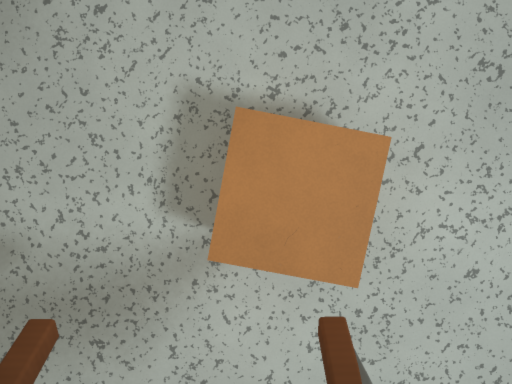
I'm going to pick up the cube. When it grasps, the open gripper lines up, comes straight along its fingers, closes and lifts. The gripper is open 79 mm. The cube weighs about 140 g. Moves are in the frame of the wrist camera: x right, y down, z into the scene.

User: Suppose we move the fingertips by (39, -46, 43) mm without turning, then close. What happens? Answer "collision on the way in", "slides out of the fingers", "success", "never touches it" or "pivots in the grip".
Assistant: success

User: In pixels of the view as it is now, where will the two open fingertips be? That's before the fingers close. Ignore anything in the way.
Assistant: (204, 179) and (401, 178)

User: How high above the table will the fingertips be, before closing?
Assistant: 26 mm

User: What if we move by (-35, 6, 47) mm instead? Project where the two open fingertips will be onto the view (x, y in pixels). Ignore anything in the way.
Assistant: (23, 307) and (216, 305)

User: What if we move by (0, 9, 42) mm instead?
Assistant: (104, 318) and (303, 316)
